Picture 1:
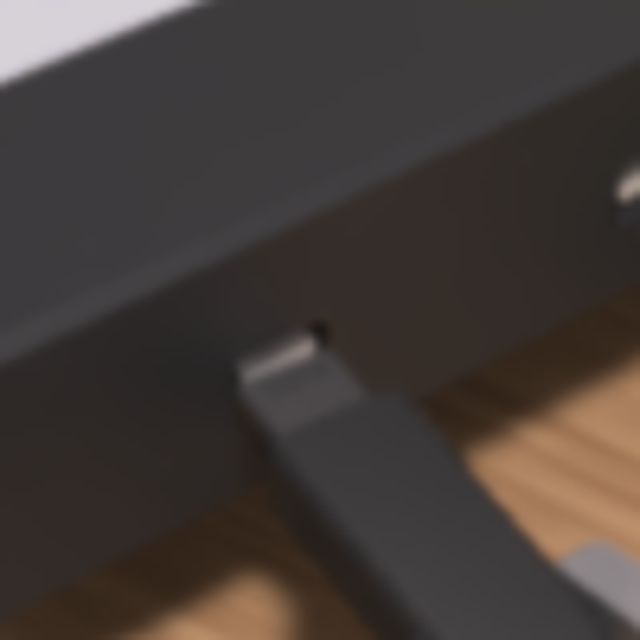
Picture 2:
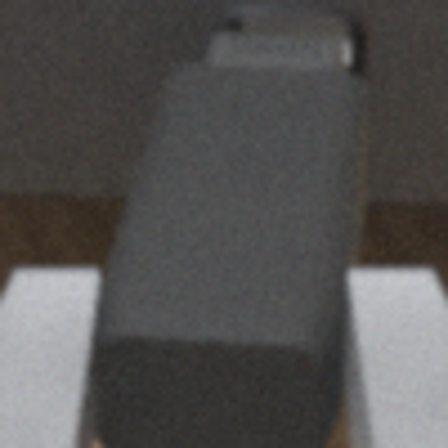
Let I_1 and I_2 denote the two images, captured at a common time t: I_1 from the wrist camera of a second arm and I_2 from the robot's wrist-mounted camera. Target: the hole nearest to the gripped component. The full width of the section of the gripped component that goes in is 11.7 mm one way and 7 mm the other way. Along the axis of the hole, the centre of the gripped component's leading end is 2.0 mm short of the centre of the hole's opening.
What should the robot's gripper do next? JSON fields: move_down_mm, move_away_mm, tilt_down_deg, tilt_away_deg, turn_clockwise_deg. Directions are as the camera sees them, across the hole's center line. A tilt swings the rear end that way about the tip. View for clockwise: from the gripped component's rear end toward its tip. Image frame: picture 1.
{"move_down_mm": -1.6, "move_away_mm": 0.4, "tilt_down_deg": -9, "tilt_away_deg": -1, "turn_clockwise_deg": 1}
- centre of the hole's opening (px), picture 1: (283, 368)
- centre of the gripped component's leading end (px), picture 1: (283, 388)
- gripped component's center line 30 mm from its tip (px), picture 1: (439, 572)
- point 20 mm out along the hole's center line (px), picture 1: (403, 464)
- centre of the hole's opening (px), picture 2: (295, 56)
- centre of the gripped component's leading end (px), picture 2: (278, 71)
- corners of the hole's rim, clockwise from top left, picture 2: (225, 14), (368, 17), (364, 99), (223, 95)
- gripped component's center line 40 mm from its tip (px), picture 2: (225, 326)
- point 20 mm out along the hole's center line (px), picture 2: (303, 145)
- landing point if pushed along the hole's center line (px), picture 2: (277, 63)
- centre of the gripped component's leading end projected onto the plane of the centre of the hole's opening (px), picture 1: (272, 378)
